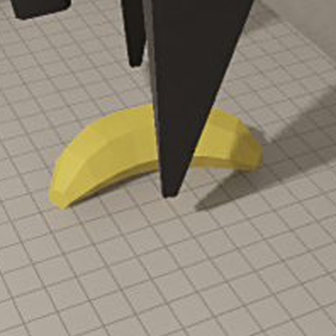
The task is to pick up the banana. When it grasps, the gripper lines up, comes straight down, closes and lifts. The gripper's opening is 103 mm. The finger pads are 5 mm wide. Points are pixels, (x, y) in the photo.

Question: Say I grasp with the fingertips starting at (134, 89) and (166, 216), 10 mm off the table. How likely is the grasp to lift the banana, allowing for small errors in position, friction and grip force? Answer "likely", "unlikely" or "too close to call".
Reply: likely
